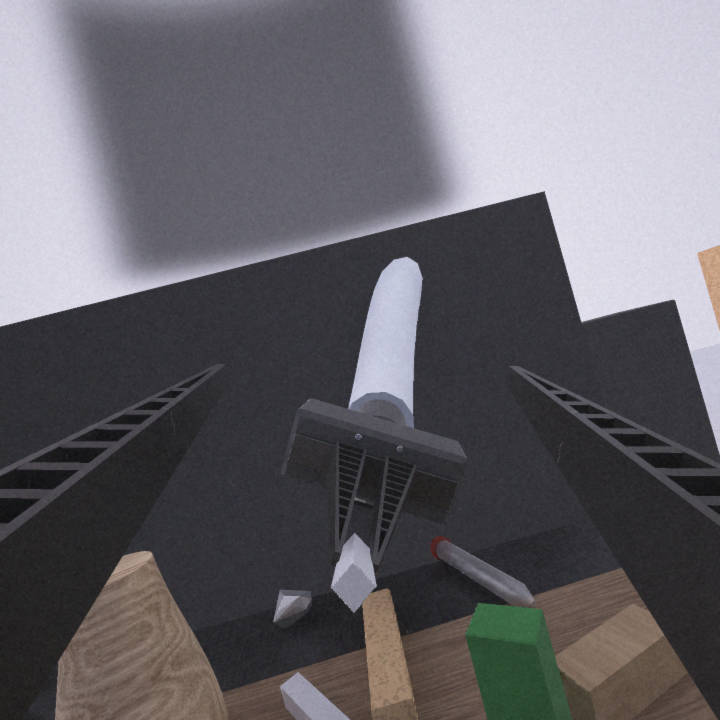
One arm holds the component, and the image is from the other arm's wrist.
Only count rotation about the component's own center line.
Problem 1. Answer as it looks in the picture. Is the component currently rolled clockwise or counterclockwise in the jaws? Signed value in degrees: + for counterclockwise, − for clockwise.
-27

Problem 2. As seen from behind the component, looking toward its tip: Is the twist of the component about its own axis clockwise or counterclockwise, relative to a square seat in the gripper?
Counterclockwise

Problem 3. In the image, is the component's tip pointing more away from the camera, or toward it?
Toward

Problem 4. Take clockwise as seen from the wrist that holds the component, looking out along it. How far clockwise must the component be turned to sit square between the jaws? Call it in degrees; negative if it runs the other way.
+27
